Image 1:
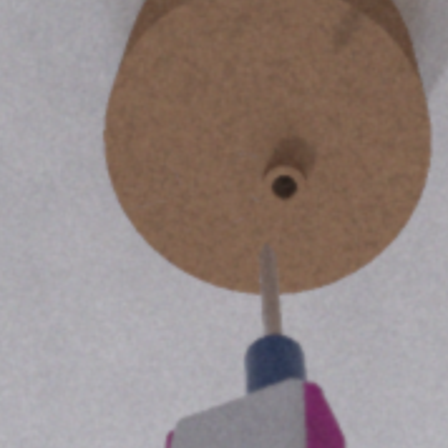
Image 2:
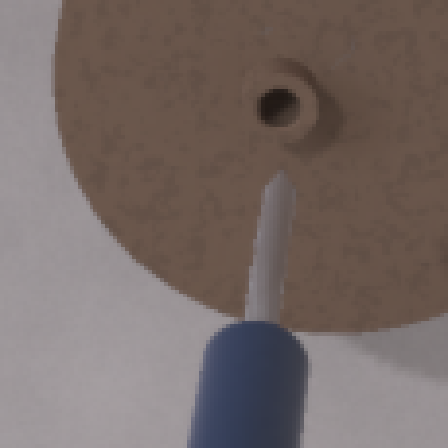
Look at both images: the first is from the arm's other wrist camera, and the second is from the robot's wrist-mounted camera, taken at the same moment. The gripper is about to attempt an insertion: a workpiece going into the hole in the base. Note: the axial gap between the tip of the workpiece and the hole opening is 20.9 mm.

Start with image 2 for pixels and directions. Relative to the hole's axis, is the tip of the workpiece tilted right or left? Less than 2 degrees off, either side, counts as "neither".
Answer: right
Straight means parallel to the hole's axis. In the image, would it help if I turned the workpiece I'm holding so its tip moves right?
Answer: No
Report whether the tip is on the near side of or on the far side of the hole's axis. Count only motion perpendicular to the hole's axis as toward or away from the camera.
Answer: near side
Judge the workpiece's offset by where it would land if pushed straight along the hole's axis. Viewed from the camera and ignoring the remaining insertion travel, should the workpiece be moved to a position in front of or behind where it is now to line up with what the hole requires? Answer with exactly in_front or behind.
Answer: behind
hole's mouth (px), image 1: [284, 186]
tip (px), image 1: [266, 243]
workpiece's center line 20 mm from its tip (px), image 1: [271, 306]
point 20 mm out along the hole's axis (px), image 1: [284, 234]
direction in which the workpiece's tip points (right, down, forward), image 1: [-0.07, -0.61, 0.79]
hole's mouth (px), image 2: [279, 109]
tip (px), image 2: [283, 172]
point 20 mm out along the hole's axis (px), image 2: [281, 197]
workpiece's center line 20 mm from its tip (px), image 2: [268, 277]
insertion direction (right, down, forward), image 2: [0.00, -0.54, 0.84]
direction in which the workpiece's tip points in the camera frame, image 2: [0.07, -0.55, 0.83]
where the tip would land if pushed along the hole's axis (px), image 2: [280, 80]
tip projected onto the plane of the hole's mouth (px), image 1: [268, 193]
